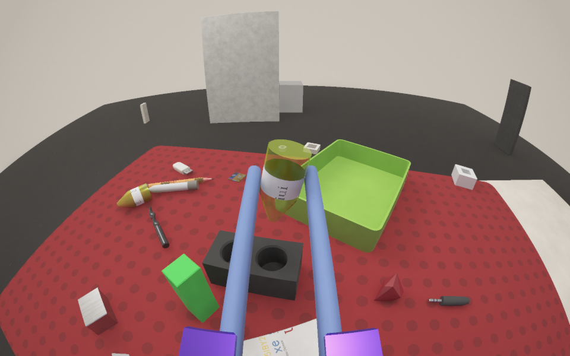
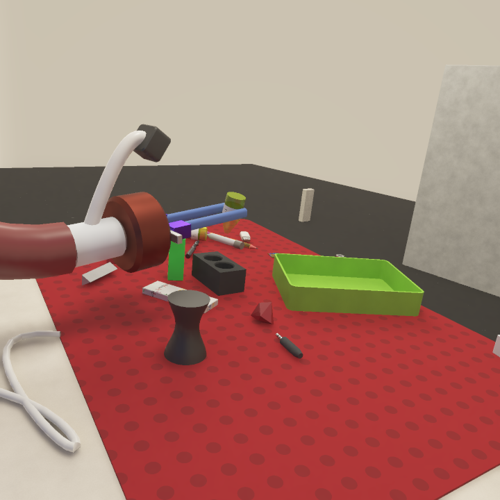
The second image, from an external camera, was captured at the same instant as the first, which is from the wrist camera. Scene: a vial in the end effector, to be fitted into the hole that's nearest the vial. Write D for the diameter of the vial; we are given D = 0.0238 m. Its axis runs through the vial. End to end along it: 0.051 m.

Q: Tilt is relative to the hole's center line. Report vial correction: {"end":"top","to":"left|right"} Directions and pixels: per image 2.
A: {"end":"top","to":"left"}

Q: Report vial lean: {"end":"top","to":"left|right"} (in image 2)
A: {"end":"top","to":"right"}

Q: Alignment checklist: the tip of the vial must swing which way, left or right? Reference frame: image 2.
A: right

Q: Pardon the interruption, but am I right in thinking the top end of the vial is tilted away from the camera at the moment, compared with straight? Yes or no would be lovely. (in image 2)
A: No

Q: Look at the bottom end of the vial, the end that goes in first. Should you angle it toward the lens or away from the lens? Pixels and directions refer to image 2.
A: toward

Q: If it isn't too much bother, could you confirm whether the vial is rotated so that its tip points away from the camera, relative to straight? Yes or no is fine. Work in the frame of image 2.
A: Yes

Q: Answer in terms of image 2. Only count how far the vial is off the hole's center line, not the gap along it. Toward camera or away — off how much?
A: 3.6 mm toward the camera.

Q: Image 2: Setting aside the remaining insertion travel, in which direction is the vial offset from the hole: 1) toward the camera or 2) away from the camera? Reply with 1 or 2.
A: 1
